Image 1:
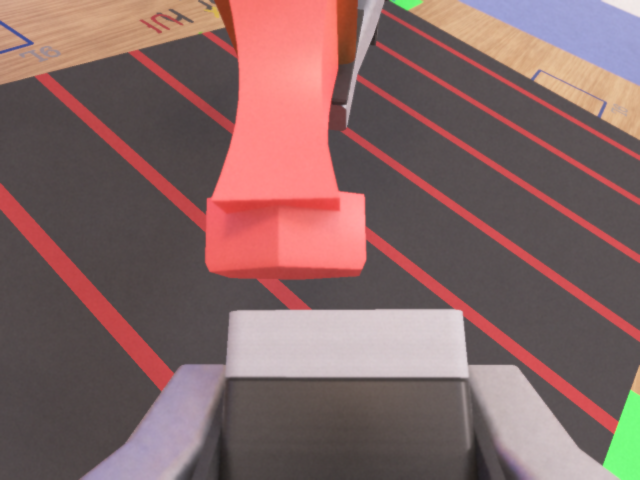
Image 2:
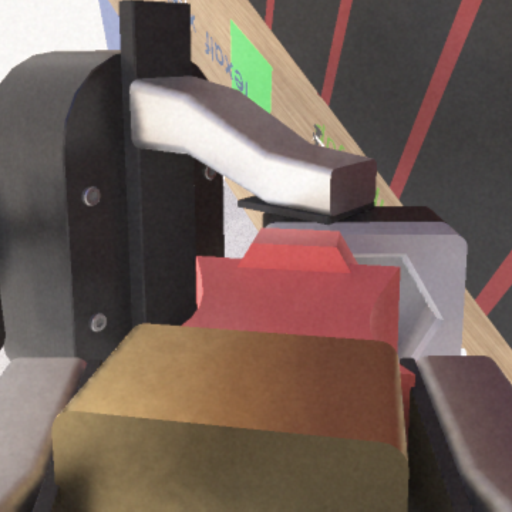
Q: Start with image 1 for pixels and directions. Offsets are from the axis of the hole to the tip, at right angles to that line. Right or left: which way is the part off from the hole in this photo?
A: It's off to the left.
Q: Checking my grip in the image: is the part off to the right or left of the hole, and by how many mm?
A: Left, 9.6 mm
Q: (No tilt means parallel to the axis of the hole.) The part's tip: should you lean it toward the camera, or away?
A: toward
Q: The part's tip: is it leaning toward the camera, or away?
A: away
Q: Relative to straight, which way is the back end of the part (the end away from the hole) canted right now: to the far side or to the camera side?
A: Camera side
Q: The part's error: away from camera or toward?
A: Toward the camera.
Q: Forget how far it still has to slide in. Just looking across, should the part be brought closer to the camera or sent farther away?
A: farther away
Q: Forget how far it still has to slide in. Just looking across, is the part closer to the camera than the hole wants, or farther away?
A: closer
